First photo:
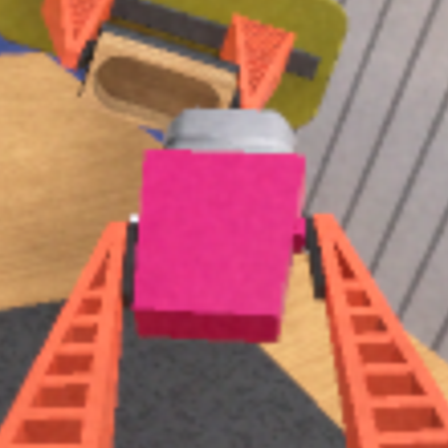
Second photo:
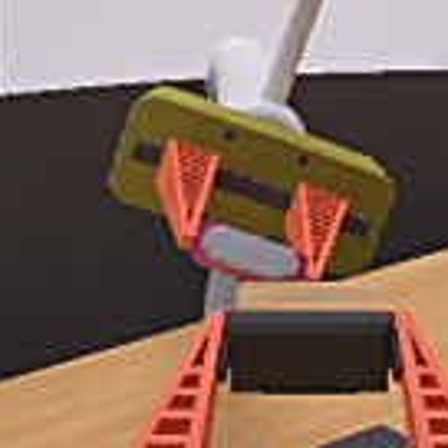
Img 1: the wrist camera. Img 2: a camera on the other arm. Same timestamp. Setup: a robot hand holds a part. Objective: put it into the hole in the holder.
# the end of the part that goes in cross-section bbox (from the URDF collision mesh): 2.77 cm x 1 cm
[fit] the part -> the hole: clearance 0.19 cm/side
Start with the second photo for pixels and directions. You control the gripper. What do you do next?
Tilt the part's rear end 32° nearer to the camera, pivoting on its tip. Roll it 20° clockwise, as seen from its rear end. Move the part 1.67 cm to the right and 0.29 cm further from the camera. Then guide it straight in.
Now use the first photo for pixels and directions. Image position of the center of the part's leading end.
(231, 123)
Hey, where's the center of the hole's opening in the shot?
(157, 95)
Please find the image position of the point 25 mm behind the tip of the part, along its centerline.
(220, 209)
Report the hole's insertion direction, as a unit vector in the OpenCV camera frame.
[-0.03, -0.33, 0.94]
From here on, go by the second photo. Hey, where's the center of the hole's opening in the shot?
(309, 310)
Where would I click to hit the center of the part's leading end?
(249, 252)
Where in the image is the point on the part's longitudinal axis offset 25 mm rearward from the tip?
(250, 261)
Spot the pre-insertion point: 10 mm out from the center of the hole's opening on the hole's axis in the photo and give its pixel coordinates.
(309, 291)
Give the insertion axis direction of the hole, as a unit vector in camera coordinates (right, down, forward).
[0.00, 0.50, -0.86]
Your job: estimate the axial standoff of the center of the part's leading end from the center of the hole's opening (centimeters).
2.43
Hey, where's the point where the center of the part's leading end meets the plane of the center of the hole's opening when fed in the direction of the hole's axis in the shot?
(244, 296)
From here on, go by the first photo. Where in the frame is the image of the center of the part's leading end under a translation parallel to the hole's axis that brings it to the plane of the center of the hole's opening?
(227, 99)
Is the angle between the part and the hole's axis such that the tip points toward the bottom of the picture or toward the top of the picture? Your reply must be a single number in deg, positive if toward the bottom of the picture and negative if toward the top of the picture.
-31
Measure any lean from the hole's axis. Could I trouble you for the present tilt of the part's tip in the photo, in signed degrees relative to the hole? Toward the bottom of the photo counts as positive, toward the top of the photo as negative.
-31°
